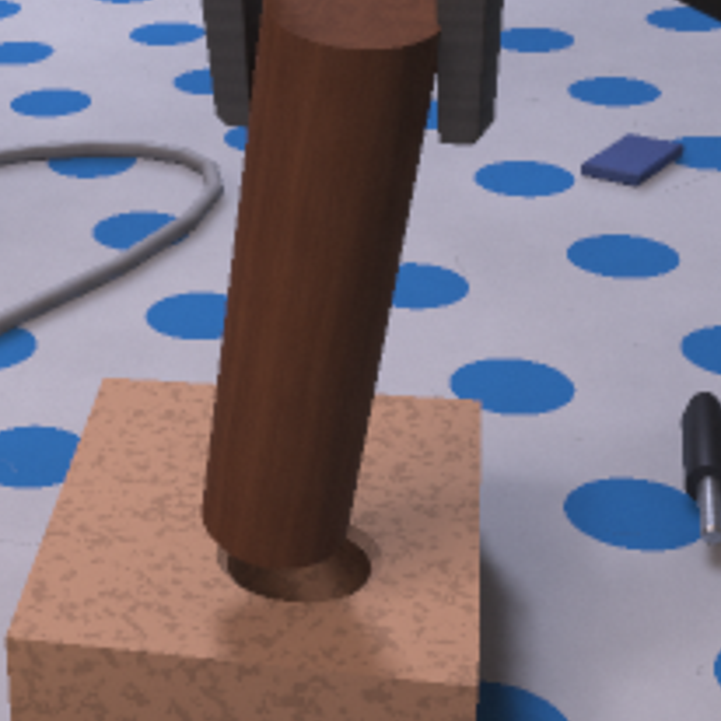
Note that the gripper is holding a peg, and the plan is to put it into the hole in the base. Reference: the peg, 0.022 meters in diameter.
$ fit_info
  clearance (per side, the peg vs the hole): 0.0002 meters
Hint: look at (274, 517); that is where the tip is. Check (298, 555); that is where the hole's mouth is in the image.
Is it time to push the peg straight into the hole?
No. Swing the peg's top 5.6° to the left and 10.6° away from the viewer, pivoting on its tip. Move the peg 0.4 cm to the right and 0.8 cm away from the viewer. Then slide it straight in.
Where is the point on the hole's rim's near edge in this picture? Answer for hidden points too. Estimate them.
(298, 596)
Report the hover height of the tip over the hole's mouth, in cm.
1.2
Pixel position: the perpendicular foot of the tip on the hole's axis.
(300, 489)
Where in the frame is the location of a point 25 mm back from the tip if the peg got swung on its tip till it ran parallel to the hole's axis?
(277, 372)
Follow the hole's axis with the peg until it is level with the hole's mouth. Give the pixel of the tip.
(273, 584)
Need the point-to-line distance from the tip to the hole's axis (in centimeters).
0.9
